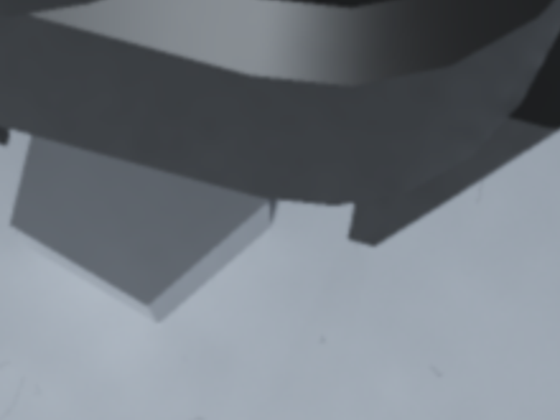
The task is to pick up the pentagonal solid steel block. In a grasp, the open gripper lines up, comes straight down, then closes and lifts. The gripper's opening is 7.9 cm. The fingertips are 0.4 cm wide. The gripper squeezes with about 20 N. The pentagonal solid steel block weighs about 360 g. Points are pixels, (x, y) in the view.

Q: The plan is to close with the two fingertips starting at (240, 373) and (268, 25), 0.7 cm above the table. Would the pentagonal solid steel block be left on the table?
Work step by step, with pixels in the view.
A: Way in: clear.
The fingers overlap it by 1.7 cm from their tips.
They meet a corner or a slope.
That's too steep for friction to hold.
Answer: Yes.
